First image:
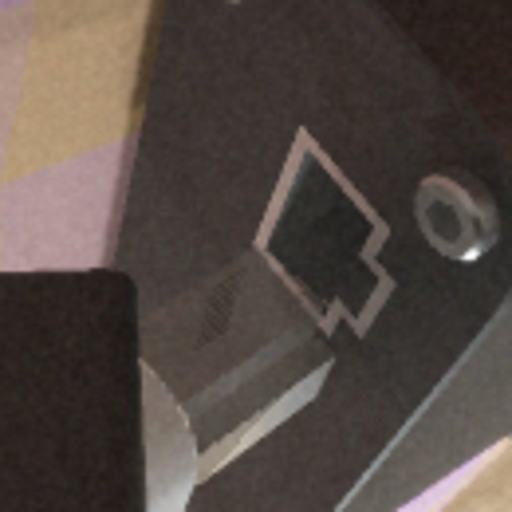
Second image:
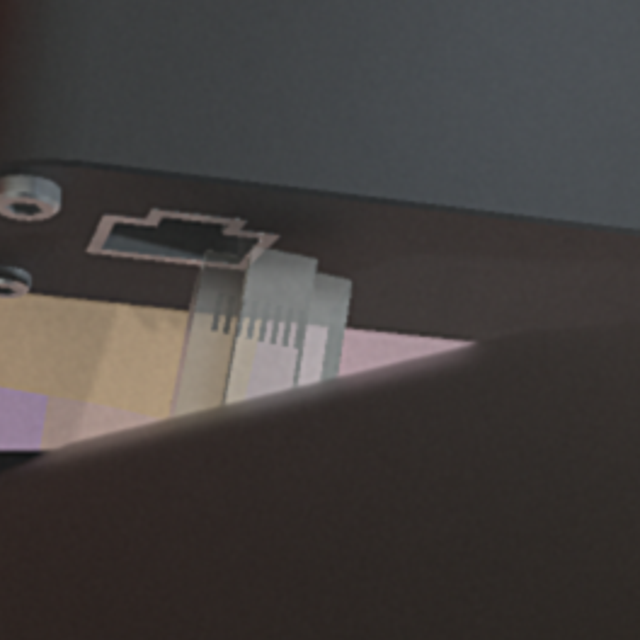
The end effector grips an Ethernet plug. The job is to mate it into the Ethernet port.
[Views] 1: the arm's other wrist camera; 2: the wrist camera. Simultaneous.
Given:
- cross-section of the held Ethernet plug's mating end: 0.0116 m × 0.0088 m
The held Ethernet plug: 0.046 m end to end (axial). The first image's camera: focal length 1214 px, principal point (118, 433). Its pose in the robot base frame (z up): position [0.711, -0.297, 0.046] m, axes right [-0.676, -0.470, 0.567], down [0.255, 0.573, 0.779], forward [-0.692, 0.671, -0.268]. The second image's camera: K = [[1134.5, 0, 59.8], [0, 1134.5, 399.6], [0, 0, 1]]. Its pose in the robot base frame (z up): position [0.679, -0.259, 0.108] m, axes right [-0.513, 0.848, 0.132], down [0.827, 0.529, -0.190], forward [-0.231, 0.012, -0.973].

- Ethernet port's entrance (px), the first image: (316, 237)
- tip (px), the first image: (272, 325)
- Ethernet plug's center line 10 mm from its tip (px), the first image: (176, 391)
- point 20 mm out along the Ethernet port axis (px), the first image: (72, 376)
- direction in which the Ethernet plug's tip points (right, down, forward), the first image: [0.72, -0.50, 0.48]
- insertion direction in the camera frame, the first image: [0.82, -0.49, 0.31]
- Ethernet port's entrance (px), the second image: (179, 243)
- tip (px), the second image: (270, 280)
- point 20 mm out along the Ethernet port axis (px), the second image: (165, 484)
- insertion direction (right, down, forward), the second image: [0.07, -0.98, 0.20]
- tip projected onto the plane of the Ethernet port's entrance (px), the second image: (272, 248)
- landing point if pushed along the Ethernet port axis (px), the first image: (302, 307)

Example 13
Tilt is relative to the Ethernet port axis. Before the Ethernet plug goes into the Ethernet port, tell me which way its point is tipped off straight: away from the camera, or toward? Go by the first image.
Away

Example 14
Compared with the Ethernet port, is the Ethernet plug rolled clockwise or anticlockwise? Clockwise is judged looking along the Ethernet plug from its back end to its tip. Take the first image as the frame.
anticlockwise

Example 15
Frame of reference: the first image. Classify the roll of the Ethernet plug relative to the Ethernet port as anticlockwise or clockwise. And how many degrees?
anticlockwise, 7°

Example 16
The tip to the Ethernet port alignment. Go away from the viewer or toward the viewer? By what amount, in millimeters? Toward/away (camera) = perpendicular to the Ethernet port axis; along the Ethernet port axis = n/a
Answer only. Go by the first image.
toward, 6.6 mm

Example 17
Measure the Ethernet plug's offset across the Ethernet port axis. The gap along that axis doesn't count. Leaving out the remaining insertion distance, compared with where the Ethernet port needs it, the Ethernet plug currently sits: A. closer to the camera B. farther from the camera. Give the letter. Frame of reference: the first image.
B

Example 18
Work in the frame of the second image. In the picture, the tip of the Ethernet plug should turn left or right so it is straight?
left
